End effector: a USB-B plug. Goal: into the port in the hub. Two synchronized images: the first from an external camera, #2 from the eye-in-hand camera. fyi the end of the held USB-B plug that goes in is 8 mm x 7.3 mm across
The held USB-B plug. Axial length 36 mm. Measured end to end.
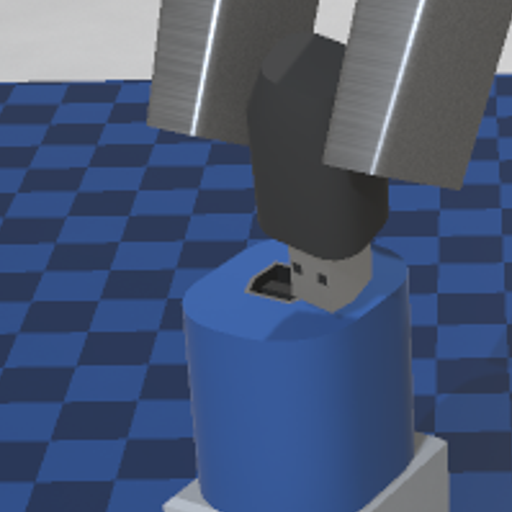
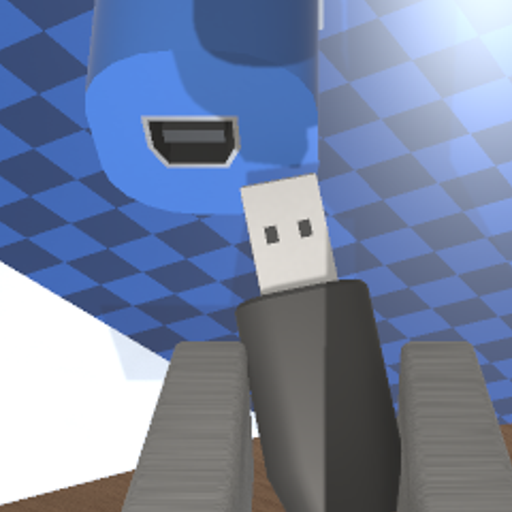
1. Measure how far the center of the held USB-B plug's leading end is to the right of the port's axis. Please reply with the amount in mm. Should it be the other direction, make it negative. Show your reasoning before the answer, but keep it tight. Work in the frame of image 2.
Tip at (277, 187), port at (193, 142)
Gap along the axis ≈ 3.3 mm
Pushed straight in, it lands at (278, 161)
Its miss has a component of 85.5 px to the right
Scale that way ≈ 9.42 px/mm
Offset = 85.5 / 9.42 = 9.1 mm
So: +9.1
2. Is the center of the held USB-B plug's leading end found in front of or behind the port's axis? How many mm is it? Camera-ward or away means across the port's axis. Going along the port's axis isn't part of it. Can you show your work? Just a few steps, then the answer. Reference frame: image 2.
Image 2: tip at (277, 187), port at (193, 142)
Image 1: tip at (328, 286), port at (287, 283)
Let g be the gap along the axis, d the offset away from image 2's camera, and s the offset to the right in image 2
s ≈ 9.1 mm
In image 2 it looks 4.1 mm out along the axis: 0.82 g + 0.57 d - 0.02 s = 4.1
In image 1 it looks -0.6 mm out along the axis: 0.9 g - 0.34 d - 0.29 s = -0.6
Solving: g = 3.3 mm, d = 2.8 mm
So: Behind, 2.8 mm
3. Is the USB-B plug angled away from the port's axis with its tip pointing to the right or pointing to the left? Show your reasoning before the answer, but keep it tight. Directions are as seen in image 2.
Tip at (277, 187)
30 mm back along its center line: (334, 465)
If it were straight, that would be at (272, 453)
The difference has a component of 68.5 px to the right
At about 10.02 px/mm, that's 68.5 / 10.02 = 6.8 mm
Its rear end leans asin(6.8 / 30) = 13° that way, so its tip points to the left
So: Left
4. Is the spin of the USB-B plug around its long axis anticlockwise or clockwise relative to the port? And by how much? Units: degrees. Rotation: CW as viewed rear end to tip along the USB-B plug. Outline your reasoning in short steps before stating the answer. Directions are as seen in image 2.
Across its tip, its midline runs from (240, 195) to (314, 180)
Matched to the port, that would run from (240, 195) to (314, 180)
So it's rolled about 0°
So: 0 degrees
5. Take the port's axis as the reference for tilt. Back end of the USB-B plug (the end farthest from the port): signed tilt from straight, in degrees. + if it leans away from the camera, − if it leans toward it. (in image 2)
17°
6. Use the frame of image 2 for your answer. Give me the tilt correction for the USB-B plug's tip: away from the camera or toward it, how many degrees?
Away from the camera, 17°
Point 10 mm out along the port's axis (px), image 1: (282, 211)
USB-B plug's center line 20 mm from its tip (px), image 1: (320, 169)
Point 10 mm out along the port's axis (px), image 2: (188, 224)
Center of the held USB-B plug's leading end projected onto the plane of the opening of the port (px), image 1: (329, 310)
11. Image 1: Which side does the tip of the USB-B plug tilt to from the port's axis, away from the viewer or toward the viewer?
Away
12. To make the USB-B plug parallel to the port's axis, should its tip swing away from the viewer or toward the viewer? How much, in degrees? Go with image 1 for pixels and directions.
Toward, 21 degrees
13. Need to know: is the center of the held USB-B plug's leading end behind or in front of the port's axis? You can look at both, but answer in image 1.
In front
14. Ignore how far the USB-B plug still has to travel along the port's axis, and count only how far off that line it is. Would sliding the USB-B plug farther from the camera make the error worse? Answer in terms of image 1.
No
